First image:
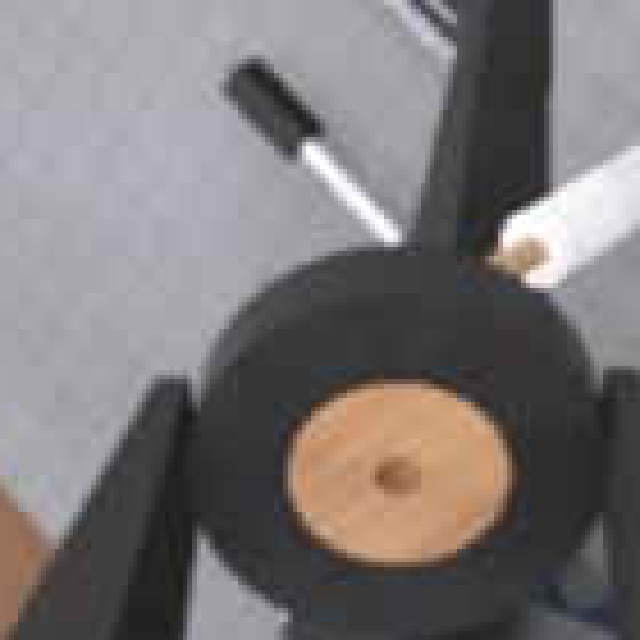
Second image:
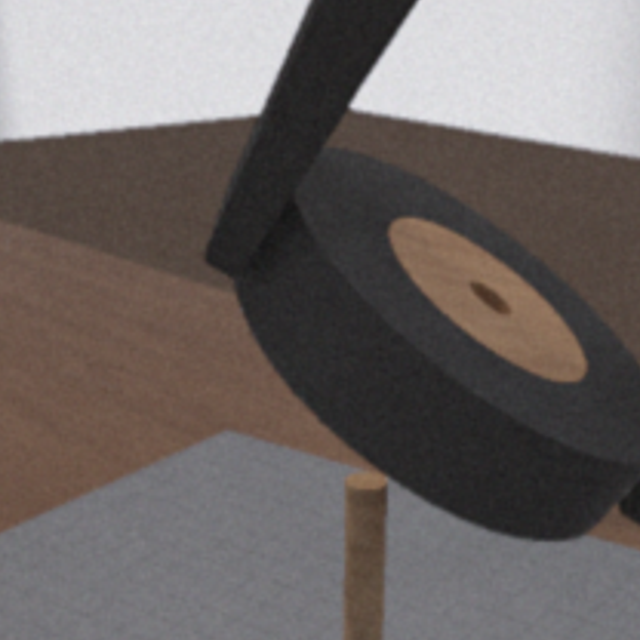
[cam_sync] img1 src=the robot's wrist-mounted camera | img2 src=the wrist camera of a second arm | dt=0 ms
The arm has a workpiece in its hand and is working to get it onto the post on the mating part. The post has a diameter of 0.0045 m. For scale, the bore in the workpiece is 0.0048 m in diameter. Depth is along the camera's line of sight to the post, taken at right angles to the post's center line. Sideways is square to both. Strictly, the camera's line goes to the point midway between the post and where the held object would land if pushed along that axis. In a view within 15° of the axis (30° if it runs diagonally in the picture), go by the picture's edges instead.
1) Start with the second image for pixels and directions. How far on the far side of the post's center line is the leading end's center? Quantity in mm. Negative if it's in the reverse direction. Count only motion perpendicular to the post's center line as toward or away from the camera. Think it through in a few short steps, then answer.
The second image: leading end at [424, 384], post at [366, 480]
The first image: leading end at [399, 414], post at [418, 323]
Let g be the gap along the axis, d the offset away from the second image's camera, and s the offset to the right in the second image
s ≈ 5.5 mm
In the second image it looks 9.4 mm out along the axis: 0.91 g + 0.41 d - 0.01 s = 9.4
In the first image it looks 6.9 mm out along the axis: 0.62 g - 0.54 d - 0.58 s = 6.9
Solving: g = 12.4 mm, d = -4.5 mm
=> -4.5
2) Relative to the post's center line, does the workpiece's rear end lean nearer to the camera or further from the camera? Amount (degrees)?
nearer, 8°
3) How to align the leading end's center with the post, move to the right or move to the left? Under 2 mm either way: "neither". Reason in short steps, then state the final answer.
Leading end at [424, 384], post at [366, 480]
Gap along the axis ≈ 12.4 mm
Pushed straight on, it lands at [419, 500]
Its miss has a component of 53.8 px to the right
Scale that way ≈ 9.72 px/mm
Offset = 53.8 / 9.72 = 5.5 mm
=> left
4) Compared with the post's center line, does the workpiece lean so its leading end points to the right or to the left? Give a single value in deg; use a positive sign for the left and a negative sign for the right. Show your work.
Leading end at [424, 384]
10 mm back along its center line: [486, 304]
If it were straight, that would be at [429, 281]
The difference has a component of 57.5 px to the right
At about 10.81 px/mm, that's 57.5 / 10.81 = 5.3 mm
Its rear end leans asin(5.3 / 10) = 32° that way, so its leading end points to the left
=> 32
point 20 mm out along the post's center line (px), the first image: [317, 386]
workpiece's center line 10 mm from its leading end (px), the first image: [399, 472]
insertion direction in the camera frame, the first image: [0.50, -0.26, 0.82]
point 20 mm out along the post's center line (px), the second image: [370, 291]
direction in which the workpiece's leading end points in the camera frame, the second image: [-0.57, 0.66, 0.49]
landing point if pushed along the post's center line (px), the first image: [457, 373]
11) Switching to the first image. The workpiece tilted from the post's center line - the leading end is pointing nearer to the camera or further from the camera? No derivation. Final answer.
further
